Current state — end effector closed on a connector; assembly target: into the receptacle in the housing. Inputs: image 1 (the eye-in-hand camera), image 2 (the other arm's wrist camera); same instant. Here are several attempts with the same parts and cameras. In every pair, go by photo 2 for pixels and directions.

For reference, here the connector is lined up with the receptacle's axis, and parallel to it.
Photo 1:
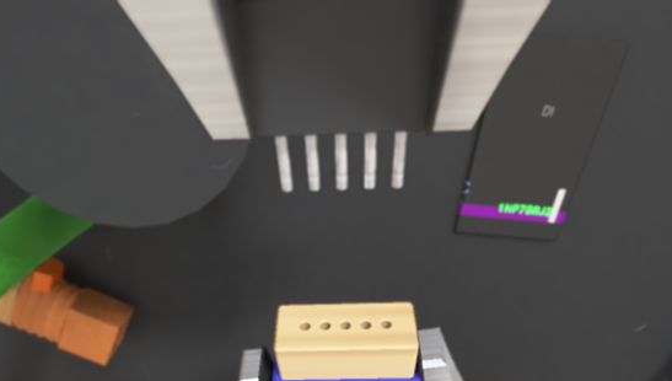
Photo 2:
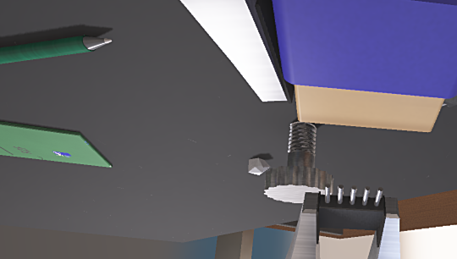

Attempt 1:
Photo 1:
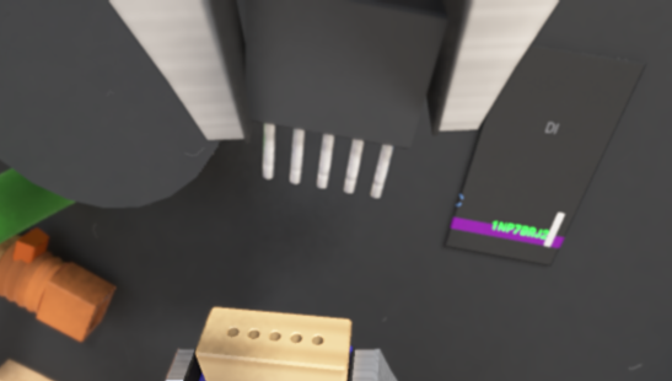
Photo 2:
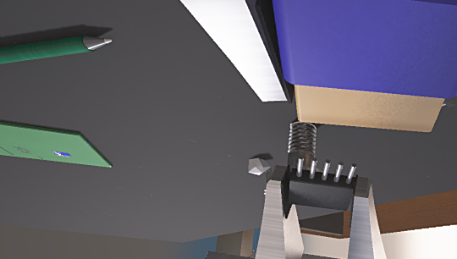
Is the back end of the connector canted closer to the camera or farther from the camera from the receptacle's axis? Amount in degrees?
0.7 deg closer

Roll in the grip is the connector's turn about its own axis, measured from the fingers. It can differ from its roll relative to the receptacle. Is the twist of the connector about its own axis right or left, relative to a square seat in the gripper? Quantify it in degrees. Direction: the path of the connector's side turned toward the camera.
6.7 deg right

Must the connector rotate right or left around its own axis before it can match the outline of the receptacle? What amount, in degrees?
0.0 deg

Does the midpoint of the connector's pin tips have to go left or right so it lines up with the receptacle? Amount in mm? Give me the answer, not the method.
7.4 mm right

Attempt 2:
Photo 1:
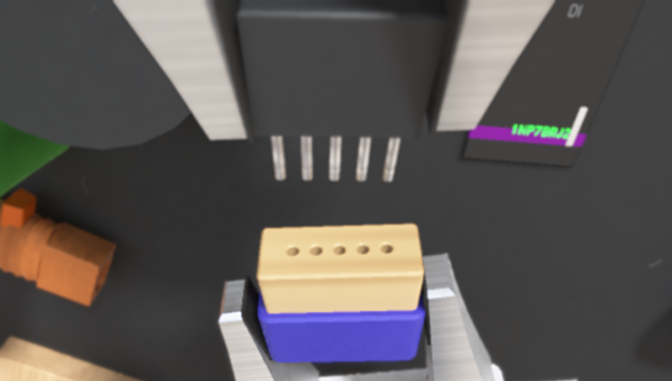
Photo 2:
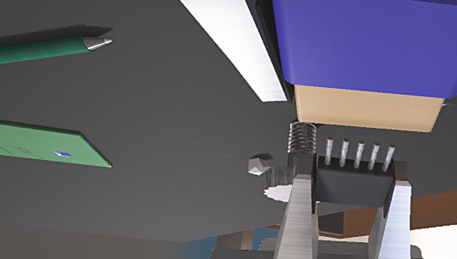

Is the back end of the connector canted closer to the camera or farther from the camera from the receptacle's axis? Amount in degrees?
6.0 deg closer

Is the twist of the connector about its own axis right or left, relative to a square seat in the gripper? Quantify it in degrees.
0.2 deg right

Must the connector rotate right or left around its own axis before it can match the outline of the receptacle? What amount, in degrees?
0.0 deg

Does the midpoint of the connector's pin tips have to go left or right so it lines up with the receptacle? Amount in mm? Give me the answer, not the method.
0.2 mm left
